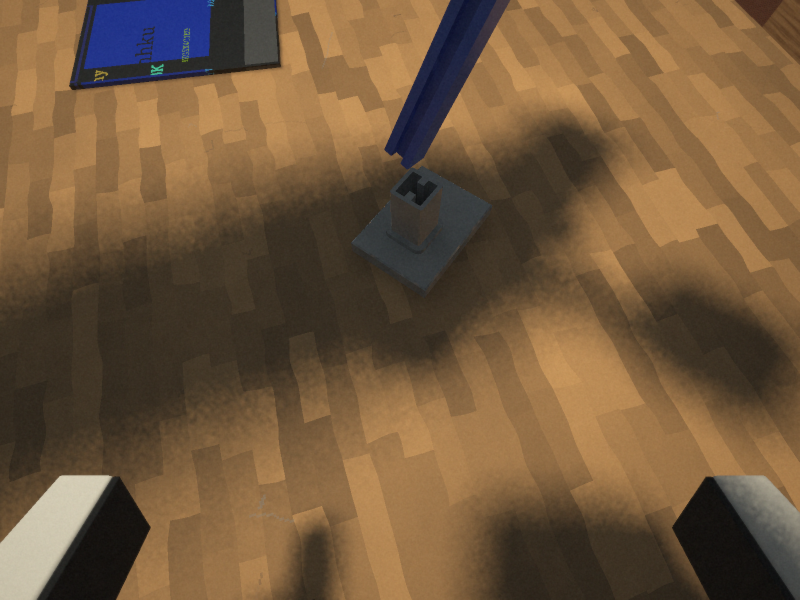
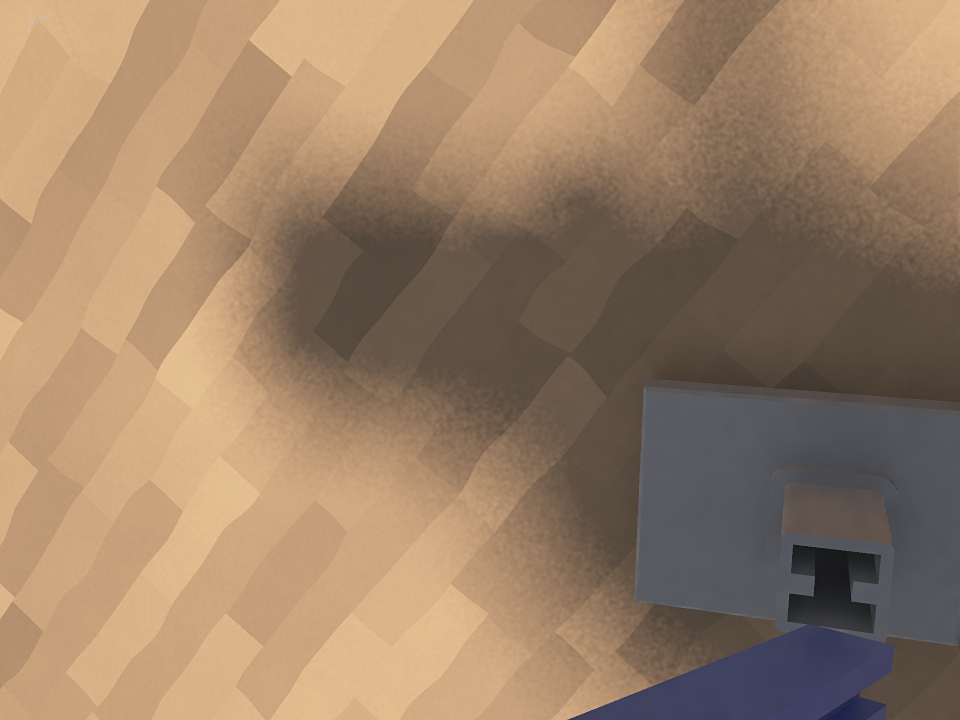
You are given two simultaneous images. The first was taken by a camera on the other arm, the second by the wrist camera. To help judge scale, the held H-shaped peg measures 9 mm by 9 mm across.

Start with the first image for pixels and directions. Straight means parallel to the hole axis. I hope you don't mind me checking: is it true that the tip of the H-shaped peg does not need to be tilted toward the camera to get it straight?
Yes
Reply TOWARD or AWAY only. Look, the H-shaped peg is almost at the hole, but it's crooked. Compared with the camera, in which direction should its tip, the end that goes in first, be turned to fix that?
AWAY
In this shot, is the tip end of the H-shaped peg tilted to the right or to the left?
It's tilted to the left.
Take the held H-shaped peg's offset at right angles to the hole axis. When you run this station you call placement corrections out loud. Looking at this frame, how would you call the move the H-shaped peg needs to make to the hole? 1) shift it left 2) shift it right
2
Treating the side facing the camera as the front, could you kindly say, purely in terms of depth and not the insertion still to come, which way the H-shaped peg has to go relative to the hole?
Toward the front
